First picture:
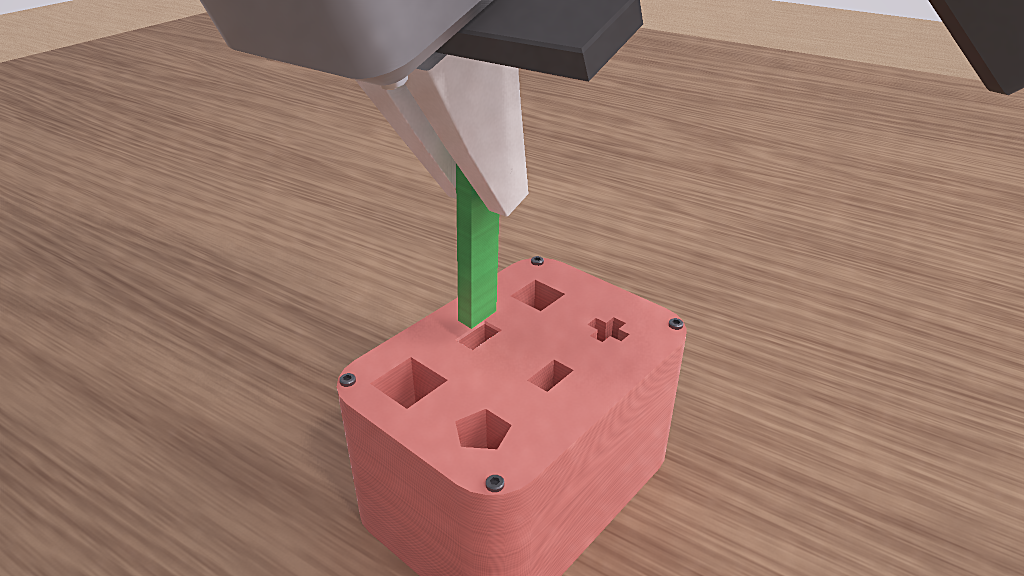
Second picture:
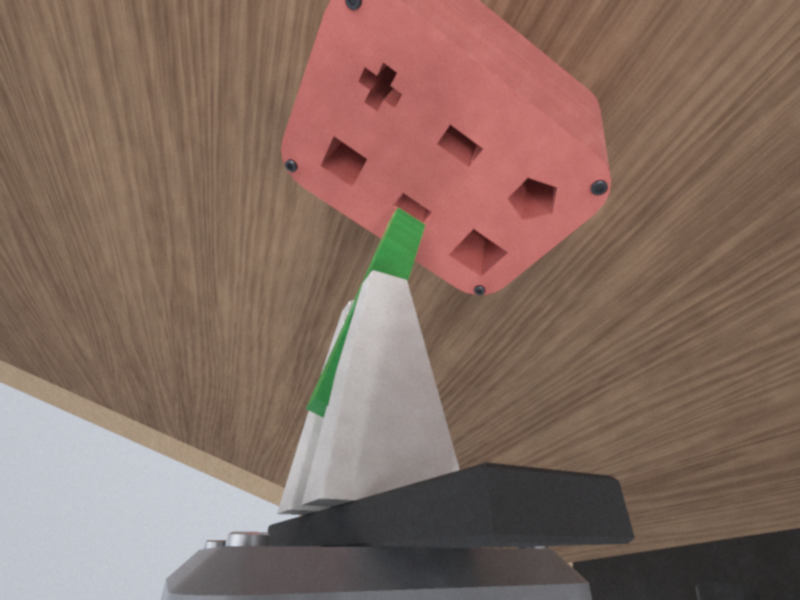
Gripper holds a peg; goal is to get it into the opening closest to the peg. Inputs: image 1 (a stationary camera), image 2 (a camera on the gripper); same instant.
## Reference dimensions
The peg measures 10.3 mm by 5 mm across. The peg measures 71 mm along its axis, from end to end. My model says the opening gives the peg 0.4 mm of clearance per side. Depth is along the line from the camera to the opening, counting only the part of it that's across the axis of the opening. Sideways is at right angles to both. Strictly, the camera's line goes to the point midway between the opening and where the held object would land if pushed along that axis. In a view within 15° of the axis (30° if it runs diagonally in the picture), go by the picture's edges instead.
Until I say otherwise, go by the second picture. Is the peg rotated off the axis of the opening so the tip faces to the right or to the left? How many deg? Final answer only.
Left, 3°
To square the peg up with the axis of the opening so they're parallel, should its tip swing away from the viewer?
No
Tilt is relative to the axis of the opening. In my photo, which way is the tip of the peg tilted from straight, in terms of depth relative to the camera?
Away from the camera
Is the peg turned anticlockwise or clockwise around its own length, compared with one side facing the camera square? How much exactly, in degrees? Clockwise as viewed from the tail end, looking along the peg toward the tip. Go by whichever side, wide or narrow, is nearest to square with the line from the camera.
Clockwise, 13°
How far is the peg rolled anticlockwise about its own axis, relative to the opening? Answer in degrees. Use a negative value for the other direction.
1
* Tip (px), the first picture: (477, 315)
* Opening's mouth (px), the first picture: (478, 334)
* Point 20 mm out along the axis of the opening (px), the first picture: (476, 276)
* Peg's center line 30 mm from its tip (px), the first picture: (478, 226)
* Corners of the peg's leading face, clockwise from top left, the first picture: (458, 320), (483, 303), (496, 311), (471, 329)
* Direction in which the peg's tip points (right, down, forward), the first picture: [-0.04, 0.78, 0.63]
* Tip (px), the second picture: (407, 221)
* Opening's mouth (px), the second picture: (412, 209)
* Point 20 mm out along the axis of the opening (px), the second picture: (395, 245)
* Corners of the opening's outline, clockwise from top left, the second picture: (403, 194), (431, 213), (422, 225), (394, 206)
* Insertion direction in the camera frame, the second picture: [0.29, -0.69, 0.67]
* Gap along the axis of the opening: 6.9 mm
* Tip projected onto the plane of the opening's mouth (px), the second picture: (413, 210)
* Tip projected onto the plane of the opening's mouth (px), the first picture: (478, 335)
